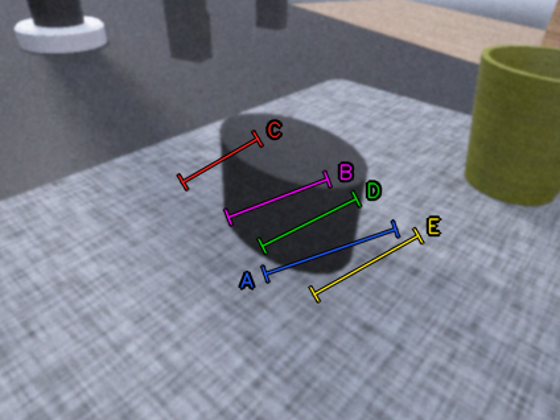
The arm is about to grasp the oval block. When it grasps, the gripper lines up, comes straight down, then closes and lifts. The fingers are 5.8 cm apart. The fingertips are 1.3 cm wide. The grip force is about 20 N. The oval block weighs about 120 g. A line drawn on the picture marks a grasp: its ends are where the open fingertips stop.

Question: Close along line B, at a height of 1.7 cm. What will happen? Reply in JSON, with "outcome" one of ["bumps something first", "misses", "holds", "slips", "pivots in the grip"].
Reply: {"outcome": "holds"}
